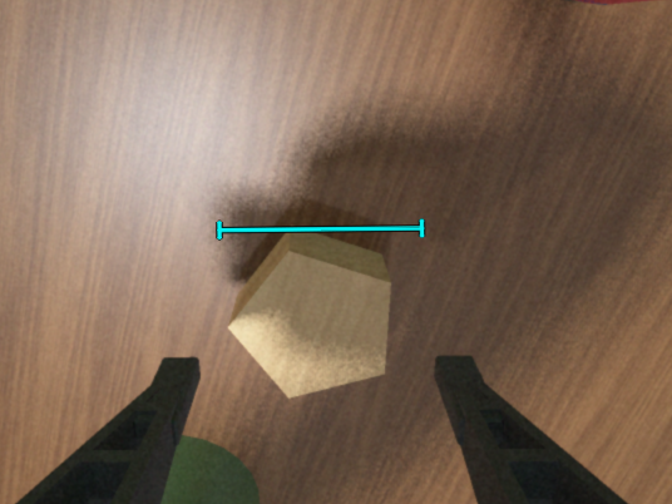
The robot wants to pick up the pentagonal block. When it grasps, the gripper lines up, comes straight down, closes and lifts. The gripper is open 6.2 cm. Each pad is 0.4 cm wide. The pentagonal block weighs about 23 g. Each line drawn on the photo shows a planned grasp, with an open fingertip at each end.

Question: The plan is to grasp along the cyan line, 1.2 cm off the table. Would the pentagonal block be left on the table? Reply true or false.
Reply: true
